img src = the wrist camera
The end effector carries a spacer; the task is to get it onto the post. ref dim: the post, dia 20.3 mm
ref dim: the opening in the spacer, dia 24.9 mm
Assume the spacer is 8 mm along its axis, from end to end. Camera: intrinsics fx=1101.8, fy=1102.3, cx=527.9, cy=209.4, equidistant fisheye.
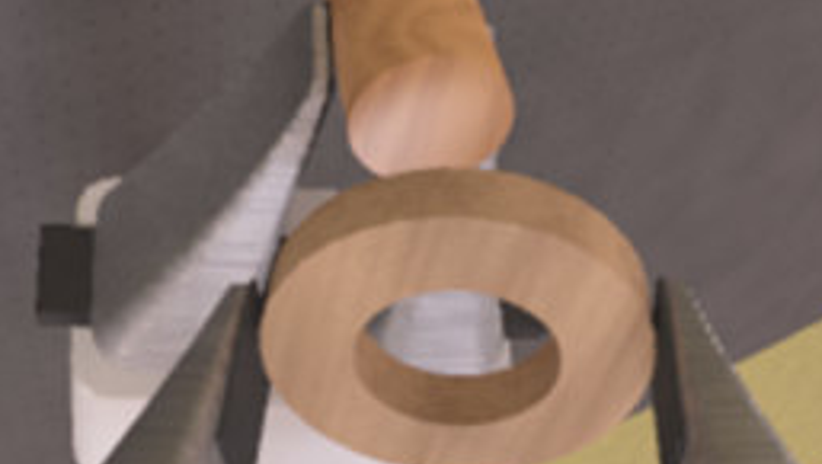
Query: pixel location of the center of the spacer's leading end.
(459, 311)
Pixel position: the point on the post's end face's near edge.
(416, 58)
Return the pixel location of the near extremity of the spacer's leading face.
(423, 166)
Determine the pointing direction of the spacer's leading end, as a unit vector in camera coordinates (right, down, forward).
[-0.01, -0.67, 0.74]
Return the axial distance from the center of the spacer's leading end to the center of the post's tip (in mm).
14.9
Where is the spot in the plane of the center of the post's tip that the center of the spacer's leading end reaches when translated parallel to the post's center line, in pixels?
(437, 225)
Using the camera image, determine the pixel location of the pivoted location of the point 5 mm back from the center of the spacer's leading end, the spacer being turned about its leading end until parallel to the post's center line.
(467, 342)
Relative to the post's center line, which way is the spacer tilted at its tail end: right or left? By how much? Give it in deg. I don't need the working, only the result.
12 deg left
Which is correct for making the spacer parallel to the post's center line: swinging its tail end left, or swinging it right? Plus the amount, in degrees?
12 deg right
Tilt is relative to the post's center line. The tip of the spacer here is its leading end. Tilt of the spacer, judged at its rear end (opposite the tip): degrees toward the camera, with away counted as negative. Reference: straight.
6°
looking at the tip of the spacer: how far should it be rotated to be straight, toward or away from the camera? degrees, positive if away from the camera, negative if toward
-6°
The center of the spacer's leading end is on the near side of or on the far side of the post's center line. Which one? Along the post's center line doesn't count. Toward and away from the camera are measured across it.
Far side
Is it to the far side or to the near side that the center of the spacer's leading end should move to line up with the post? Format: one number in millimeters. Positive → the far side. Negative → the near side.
-17.9
